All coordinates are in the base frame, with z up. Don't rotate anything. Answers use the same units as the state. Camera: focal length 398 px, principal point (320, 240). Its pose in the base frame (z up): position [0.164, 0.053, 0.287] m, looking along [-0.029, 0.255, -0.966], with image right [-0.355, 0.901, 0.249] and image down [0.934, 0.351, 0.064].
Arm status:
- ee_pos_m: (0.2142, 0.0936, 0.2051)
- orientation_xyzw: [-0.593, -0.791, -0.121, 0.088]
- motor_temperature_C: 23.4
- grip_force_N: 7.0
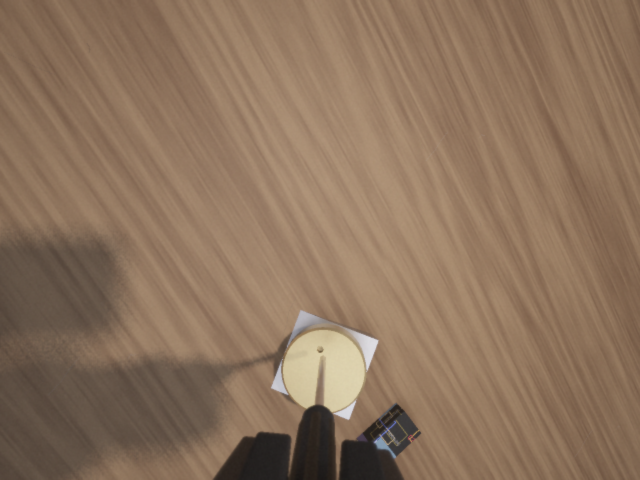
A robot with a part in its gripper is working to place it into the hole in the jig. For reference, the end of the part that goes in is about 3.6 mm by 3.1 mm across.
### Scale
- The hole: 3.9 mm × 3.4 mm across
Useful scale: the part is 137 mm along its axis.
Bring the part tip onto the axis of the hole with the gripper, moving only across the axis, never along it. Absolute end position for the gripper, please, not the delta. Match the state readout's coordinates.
(0.2155, 0.0915, 0.2044)
